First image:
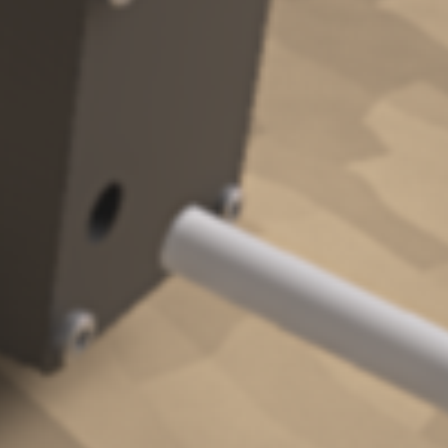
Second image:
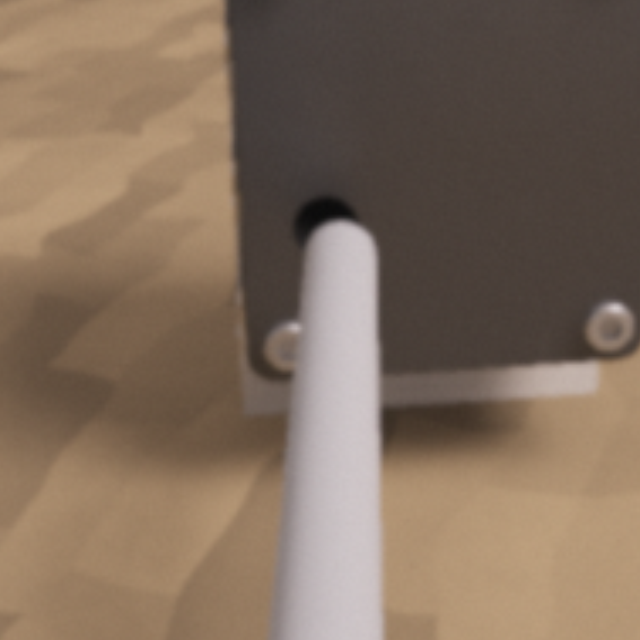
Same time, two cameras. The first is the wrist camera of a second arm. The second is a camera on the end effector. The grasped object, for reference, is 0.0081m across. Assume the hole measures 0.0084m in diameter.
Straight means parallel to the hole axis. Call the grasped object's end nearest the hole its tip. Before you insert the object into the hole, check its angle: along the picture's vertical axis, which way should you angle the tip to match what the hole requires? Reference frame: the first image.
Down

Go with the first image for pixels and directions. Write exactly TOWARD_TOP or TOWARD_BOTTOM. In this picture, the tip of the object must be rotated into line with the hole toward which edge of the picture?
TOWARD_BOTTOM

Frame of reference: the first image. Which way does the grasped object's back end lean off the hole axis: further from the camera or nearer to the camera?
nearer

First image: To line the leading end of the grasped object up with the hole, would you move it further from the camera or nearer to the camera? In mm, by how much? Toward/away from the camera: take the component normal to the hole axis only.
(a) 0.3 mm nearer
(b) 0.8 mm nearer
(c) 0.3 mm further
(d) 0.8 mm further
b

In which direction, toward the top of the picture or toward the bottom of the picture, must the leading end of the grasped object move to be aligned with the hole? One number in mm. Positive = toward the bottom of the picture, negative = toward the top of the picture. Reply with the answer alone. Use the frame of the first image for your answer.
0.5
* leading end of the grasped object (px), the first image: [181, 239]
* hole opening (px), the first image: [104, 213]
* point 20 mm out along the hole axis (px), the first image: [248, 272]
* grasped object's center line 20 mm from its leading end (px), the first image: [321, 310]
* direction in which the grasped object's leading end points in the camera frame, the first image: [-0.71, -0.35, 0.61]
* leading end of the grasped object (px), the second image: [340, 255]
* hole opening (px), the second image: [325, 227]
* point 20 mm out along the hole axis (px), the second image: [339, 283]
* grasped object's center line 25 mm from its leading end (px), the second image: [337, 340]
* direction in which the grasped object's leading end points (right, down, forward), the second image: [0.00, -0.31, 0.95]
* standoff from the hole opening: 10.3 mm
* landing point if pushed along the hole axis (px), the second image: [333, 227]
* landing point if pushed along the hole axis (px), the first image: [108, 210]

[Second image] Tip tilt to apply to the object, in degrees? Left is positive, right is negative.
+6°

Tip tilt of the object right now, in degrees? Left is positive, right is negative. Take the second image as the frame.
-6°
